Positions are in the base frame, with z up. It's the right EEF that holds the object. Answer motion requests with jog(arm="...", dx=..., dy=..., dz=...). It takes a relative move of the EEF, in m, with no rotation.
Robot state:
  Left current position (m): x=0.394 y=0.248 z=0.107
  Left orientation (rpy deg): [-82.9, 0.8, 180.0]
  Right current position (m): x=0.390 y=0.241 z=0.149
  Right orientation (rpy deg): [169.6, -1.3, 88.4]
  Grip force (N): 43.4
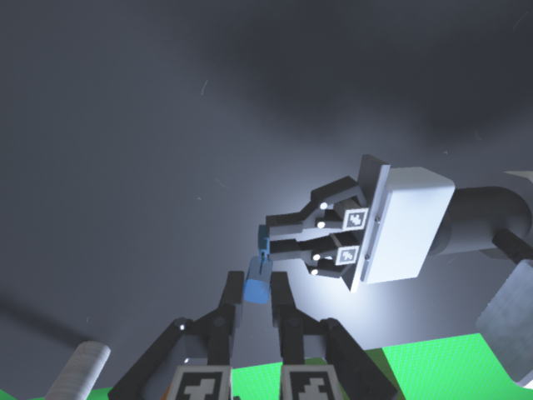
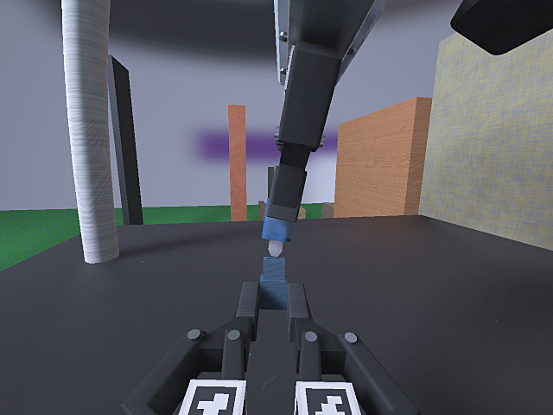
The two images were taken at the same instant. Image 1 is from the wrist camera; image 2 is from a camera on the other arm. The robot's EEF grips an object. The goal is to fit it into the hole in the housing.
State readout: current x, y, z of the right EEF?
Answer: x=0.390 y=0.241 z=0.149
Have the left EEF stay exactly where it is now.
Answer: jog(arm="left", dx=0.000, dy=0.000, dz=0.000)
